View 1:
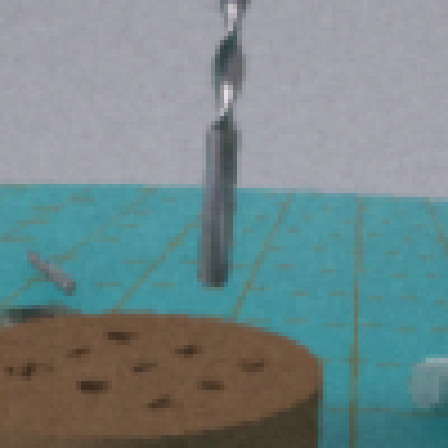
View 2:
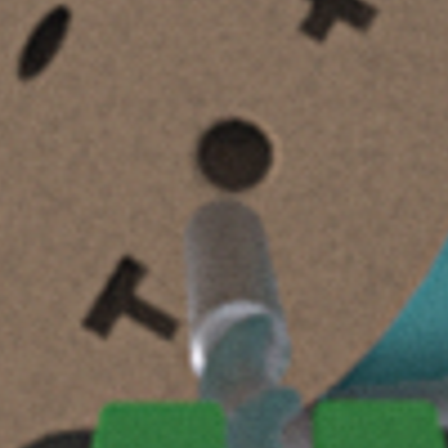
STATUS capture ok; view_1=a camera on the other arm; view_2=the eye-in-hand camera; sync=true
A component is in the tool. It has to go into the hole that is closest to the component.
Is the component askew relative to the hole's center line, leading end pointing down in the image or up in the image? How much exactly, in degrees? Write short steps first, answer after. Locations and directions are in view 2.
Leading end at [224, 237]
50 mm back along its center line: [249, 402]
If it were straight, that would be at [218, 424]
The difference has a component of 21.2 px up in the image
At about 13.44 px/mm, that's 21.2 / 13.44 = 1.6 mm
Its back end leans asin(1.6 / 50) = 2° that way, so its leading end points down in the image
Final answer: down, 2°
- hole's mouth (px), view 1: [215, 384]
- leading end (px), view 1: [213, 283]
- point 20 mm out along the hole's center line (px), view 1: [216, 306]
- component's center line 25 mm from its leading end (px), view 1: [220, 179]
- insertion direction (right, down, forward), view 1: [-0.03, 0.92, 0.38]
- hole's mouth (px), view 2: [235, 156]
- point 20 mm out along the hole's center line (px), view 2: [234, 206]
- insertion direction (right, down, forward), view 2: [-0.01, -0.17, 0.99]
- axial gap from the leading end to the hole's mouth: 26.2 mm
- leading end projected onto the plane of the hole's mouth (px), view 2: [226, 169]
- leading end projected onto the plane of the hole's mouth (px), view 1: [211, 386]

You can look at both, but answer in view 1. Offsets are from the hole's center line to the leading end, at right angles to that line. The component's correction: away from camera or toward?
Away from the camera.

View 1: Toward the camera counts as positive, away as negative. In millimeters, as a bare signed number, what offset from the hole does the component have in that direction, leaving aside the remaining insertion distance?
1.3
